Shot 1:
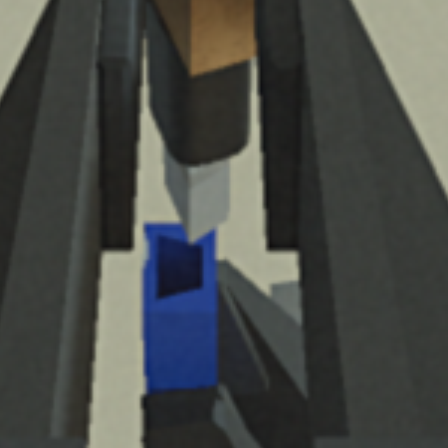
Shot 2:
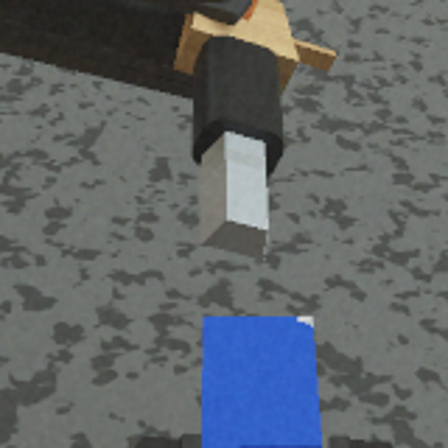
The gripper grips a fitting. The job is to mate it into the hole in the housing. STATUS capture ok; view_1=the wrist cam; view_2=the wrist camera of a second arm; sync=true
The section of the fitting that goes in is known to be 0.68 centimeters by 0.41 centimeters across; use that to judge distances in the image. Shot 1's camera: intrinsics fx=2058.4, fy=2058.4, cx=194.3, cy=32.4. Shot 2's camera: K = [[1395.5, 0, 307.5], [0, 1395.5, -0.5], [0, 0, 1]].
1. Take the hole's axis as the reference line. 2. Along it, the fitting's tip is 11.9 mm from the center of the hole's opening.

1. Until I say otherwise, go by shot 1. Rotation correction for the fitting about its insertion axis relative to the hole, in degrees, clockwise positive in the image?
+20

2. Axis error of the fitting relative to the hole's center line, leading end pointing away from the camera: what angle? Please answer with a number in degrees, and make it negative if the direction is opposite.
0

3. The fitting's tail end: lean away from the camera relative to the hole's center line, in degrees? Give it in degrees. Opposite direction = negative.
0

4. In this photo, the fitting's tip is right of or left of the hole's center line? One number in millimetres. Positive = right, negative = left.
2

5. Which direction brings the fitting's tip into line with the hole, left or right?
Left

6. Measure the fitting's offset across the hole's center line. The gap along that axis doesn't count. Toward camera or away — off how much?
1 mm toward the camera.

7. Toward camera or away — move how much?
1 mm away from the camera.

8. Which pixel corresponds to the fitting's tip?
[198, 208]

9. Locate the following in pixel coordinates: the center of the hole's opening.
[179, 266]

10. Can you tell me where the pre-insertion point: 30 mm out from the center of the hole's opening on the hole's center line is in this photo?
[176, 70]

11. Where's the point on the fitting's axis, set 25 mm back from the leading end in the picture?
[198, 31]

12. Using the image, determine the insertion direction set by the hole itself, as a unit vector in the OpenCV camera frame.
[0.00, 0.63, 0.78]

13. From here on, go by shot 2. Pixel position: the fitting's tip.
[240, 238]

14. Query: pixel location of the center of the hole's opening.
[256, 343]

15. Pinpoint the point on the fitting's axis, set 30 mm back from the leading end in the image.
[236, 57]

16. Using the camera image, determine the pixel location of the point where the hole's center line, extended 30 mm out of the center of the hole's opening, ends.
[250, 134]

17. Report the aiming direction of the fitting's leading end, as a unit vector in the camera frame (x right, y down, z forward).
[0.06, 0.55, -0.83]

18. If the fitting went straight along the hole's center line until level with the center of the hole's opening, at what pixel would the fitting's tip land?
[241, 330]

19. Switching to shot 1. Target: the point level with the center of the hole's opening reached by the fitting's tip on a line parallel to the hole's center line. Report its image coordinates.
[198, 279]
